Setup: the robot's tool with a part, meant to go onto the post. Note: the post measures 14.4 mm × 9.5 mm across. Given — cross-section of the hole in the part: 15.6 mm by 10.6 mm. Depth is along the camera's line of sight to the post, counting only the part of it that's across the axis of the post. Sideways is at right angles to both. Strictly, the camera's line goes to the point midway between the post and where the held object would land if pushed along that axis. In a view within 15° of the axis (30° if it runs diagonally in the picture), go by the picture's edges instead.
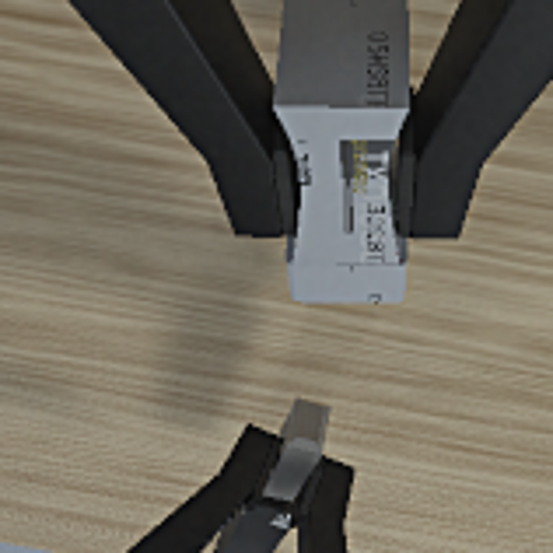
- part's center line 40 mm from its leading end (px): (344, 54)
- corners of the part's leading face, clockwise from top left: (298, 196), (404, 197), (404, 304), (290, 302)
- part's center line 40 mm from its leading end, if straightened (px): (428, 73)
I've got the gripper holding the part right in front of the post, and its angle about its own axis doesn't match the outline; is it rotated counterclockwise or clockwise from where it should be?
It's rotated 6° counterclockwise from where it should be.
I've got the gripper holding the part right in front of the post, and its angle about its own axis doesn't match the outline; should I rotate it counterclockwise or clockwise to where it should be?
Rotate it 6° clockwise.
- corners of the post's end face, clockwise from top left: (304, 402), (324, 407), (318, 442), (297, 437)
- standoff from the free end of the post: 63.6 mm
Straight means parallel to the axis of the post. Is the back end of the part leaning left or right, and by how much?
Left, 17°
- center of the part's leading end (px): (349, 248)
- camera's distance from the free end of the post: 20.5 cm
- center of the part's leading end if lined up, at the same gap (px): (392, 276)
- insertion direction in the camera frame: [-0.29, 0.38, 0.88]
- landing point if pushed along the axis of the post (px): (280, 401)
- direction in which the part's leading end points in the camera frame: [0.01, 0.44, 0.90]
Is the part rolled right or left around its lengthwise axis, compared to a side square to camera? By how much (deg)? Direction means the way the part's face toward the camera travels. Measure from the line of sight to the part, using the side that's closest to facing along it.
left, 3°
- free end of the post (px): (311, 422)
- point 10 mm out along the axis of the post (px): (320, 404)
